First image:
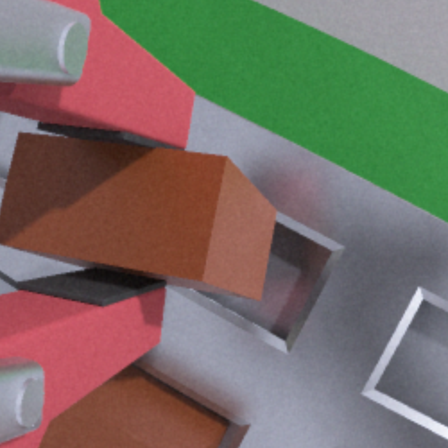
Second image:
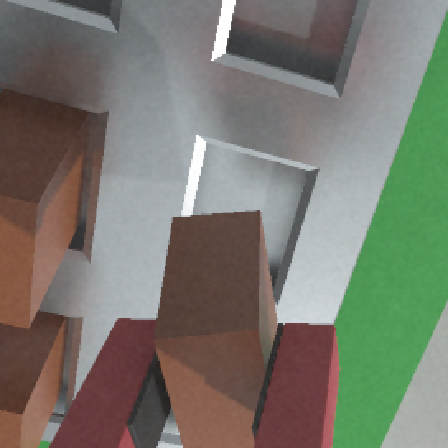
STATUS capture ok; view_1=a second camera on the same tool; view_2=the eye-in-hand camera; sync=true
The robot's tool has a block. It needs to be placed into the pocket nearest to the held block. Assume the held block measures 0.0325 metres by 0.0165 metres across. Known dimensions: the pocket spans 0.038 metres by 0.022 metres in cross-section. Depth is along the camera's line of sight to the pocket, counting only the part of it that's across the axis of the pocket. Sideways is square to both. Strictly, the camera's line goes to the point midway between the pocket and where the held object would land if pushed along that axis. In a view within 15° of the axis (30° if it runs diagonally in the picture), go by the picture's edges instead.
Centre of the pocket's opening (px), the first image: (230, 254)
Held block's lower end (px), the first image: (183, 241)
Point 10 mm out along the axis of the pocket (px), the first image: (219, 254)
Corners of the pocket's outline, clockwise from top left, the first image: (180, 170), (332, 250), (284, 342), (135, 258)
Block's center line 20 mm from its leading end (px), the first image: (144, 222)
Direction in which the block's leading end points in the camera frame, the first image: [0.10, 0.14, 0.98]
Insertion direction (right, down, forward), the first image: [0.09, 0.01, 1.00]
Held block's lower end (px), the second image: (229, 279)
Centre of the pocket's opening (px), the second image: (240, 227)
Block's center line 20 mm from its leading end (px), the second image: (225, 343)
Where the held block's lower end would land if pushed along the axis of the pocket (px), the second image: (245, 213)
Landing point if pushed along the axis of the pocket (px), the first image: (215, 244)

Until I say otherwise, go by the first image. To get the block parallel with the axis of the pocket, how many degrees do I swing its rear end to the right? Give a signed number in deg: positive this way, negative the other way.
1

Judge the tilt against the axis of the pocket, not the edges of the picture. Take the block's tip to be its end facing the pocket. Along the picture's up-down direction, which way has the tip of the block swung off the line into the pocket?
Downward

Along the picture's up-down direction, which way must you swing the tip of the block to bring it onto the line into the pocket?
Upward

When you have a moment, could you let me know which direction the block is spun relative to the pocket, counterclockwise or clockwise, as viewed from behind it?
Counterclockwise

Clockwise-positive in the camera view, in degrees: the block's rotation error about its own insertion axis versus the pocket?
-19°

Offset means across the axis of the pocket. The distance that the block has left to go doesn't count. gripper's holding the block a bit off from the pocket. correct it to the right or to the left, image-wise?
to the right

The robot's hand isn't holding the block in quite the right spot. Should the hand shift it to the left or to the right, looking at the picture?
It should shift it to the right.

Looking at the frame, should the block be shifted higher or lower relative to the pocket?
Lower

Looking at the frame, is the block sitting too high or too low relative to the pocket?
Too high

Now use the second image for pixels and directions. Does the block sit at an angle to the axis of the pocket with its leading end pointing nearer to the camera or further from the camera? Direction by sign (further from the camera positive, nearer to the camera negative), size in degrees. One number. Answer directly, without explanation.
4

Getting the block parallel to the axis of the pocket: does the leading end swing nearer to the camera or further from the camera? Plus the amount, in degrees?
Nearer, 4°

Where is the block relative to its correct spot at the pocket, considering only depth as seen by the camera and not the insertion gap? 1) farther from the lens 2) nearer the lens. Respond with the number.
2

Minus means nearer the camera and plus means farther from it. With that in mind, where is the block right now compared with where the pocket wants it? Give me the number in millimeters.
-4.0 mm
